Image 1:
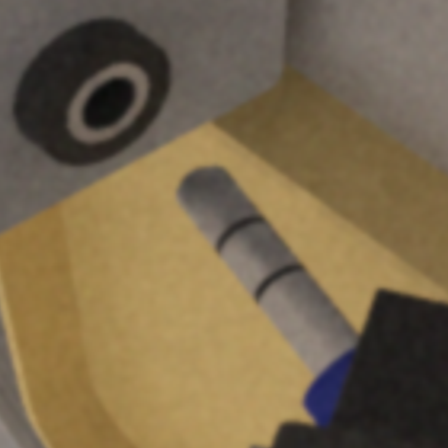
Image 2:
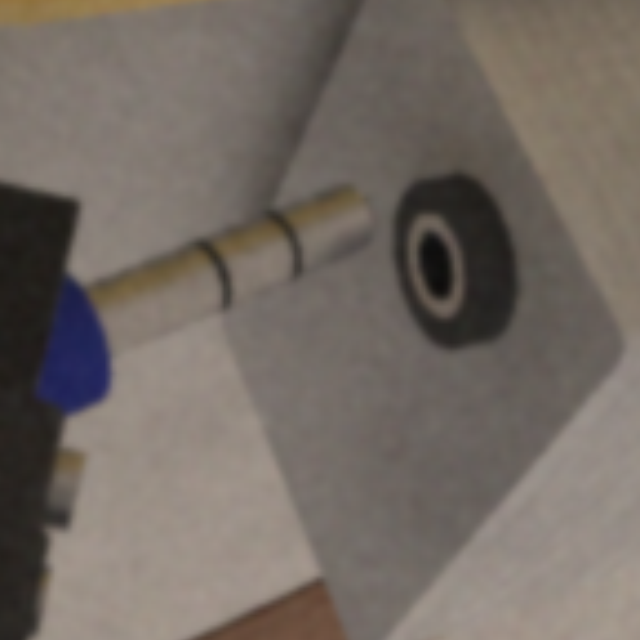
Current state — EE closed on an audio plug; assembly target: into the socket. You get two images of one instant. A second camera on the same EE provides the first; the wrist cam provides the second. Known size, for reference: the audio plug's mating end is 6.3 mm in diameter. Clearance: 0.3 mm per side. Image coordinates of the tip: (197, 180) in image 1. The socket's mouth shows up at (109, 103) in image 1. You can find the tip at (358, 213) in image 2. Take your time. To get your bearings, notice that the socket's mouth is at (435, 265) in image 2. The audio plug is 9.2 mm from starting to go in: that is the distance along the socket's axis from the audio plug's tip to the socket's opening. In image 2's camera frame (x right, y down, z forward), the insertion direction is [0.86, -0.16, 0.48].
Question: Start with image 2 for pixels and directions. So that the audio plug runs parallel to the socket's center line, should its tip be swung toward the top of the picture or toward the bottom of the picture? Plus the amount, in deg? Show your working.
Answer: Tip at (358, 213)
30 mm back along its center line: (69, 333)
If it were straight, that would be at (33, 277)
The difference has a component of 62.6 px toward the bottom of the picture
At about 12.63 px/mm, that's 62.6 / 12.63 = 5.0 mm
Its back end leans asin(5.0 / 30) = 10° that way, so its tip points toward the top of the picture
Answer: down, 10°
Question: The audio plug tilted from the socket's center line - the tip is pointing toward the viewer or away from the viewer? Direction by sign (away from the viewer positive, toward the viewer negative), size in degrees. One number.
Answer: 9
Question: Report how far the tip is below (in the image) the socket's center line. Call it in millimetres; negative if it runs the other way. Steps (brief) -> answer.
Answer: Tip at (358, 213), socket at (435, 265)
Gap along the axis ≈ 9.2 mm
Pushed straight in, it lands at (445, 196)
Its miss has a component of 66.0 px toward the top of the picture
Scale that way ≈ 10.76 px/mm
Offset = 66.0 / 10.76 = 6.1 mm
Answer: -6.1
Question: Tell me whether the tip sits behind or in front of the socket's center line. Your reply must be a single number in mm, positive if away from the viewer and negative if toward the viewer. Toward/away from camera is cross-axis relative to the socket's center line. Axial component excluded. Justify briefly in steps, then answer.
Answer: Image 2: tip at (358, 213), socket at (435, 265)
Image 1: tip at (197, 180), socket at (109, 103)
Let g be the gap along the axis, d the offset away from image 2's camera, and s the offset downward in image 2
s ≈ -6.1 mm
In image 2 it looks 5.8 mm out along the axis: 0.87 g + 0.49 d + 0.01 s = 5.8
In image 1 it looks 0.8 mm across the axis (down is positive): -0.87 d + 0.49 s = 0.8
Solving: g = 9.2 mm, d = -4.4 mm
Answer: -4.4
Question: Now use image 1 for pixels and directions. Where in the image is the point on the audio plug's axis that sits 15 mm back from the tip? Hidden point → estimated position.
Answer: (273, 274)
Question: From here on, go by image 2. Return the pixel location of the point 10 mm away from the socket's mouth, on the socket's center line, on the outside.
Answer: (342, 285)
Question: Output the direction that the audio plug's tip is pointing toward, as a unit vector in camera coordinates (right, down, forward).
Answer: [0.74, -0.30, 0.61]
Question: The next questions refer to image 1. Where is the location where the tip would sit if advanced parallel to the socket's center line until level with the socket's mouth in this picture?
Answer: (138, 134)
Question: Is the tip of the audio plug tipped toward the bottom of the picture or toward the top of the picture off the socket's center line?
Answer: up
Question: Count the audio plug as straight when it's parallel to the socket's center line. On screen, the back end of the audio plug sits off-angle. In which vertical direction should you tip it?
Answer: Up
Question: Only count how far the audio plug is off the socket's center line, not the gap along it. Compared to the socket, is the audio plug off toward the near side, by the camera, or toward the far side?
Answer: Toward the far side, 7.5 mm.
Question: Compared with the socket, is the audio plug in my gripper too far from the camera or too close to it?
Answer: It's too far from the camera.
